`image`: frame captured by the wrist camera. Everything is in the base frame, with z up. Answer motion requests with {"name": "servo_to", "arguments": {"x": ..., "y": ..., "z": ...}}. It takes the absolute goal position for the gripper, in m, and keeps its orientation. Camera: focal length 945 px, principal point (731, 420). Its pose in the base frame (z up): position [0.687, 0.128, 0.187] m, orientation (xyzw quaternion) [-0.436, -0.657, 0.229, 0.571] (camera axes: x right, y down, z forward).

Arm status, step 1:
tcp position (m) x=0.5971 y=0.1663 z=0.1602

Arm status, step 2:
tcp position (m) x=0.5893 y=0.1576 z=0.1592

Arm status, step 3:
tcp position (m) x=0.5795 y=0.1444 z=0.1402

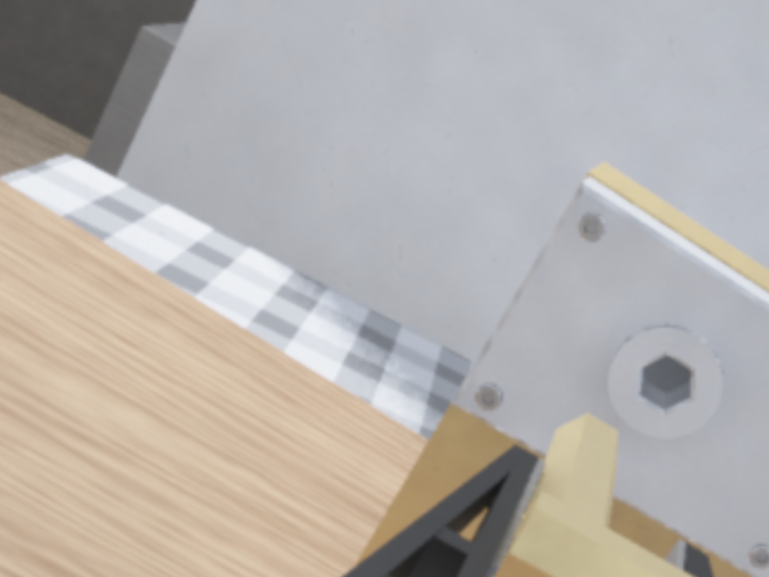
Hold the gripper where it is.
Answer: {"name": "servo_to", "arguments": {"x": 0.5795, "y": 0.1444, "z": 0.1402}}

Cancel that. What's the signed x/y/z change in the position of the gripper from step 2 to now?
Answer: x=-0.0098 y=-0.0132 z=-0.0190

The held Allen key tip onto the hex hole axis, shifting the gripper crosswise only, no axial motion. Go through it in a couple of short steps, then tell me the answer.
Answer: Now at x=0.5795 y=0.1444 z=0.1402
Move by x=-0.0001 y=0.0098 z=0.0031
x: 0.5795 - 0.0001 = 0.5794
y: 0.1444 + 0.0098 = 0.1542
z: 0.1402 + 0.0031 = 0.1433
Final answer: {"name": "servo_to", "arguments": {"x": 0.5794, "y": 0.1542, "z": 0.1433}}
